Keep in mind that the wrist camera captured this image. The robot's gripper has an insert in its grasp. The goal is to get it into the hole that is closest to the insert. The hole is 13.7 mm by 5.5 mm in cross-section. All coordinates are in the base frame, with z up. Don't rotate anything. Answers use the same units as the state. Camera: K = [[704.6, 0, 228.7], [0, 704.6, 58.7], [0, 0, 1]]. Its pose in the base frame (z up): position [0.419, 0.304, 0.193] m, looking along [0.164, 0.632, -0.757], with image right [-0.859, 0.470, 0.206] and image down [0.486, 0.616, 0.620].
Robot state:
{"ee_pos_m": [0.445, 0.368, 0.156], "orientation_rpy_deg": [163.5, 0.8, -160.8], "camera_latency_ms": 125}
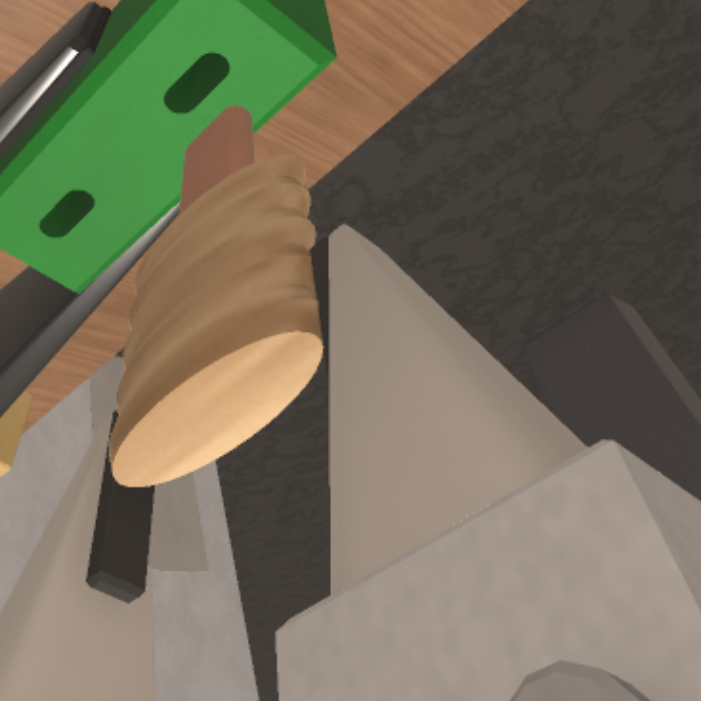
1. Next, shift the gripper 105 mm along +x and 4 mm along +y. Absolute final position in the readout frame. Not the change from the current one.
[0.550, 0.372, 0.156]

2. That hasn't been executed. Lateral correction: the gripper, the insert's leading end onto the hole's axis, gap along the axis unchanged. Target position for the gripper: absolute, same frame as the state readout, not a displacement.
[0.448, 0.365, 0.155]
